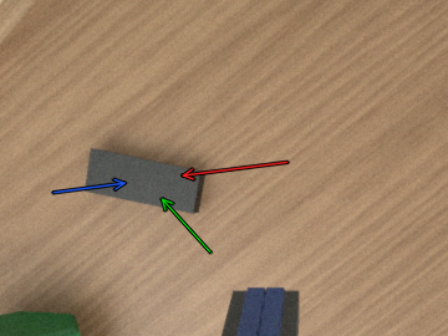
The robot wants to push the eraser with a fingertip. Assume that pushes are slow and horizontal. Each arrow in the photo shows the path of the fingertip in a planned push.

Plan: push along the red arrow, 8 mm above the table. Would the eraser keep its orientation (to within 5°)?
Yes
